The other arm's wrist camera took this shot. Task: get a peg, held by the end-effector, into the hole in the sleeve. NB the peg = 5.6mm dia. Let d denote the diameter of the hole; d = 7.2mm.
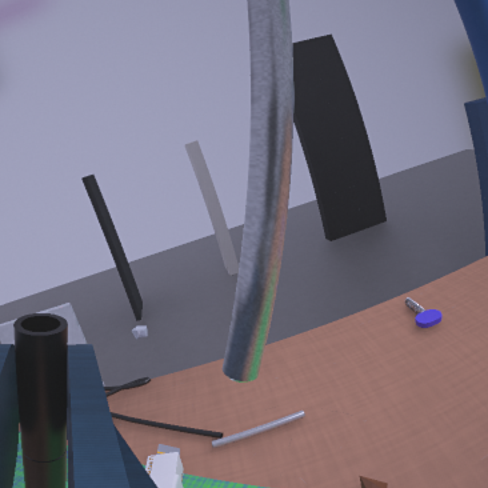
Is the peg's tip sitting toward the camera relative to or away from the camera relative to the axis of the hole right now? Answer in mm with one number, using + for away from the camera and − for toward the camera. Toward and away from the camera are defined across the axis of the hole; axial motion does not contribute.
-12.9

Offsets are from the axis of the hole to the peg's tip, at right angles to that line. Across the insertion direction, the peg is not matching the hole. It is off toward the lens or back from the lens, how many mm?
Toward the lens, 12.9 mm.

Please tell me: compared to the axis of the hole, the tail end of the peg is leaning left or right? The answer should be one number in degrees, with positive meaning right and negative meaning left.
0

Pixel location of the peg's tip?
(239, 374)

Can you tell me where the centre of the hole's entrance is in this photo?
(40, 323)

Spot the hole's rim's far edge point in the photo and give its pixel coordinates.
(45, 315)

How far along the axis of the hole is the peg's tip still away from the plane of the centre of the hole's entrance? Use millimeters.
0.1 mm

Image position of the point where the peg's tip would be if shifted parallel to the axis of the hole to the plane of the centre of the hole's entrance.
(239, 375)

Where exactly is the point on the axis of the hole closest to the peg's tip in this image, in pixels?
(40, 322)

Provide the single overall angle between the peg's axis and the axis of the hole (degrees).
0°

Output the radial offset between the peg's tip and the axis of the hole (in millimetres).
35.3 mm
